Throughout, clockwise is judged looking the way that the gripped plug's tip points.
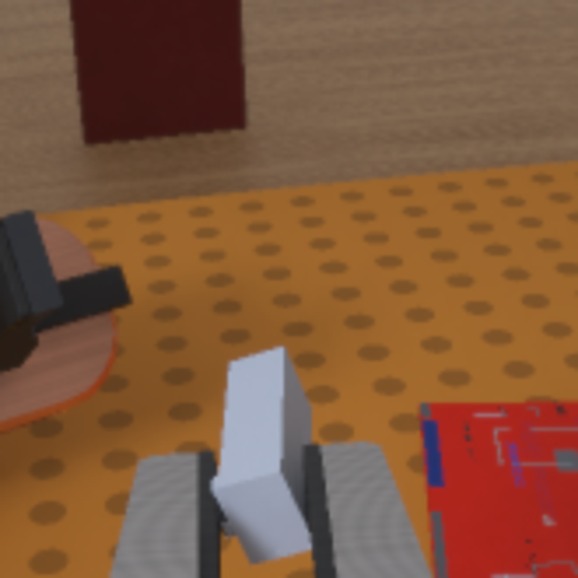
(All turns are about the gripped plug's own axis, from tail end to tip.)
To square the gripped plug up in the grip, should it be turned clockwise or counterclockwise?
clockwise
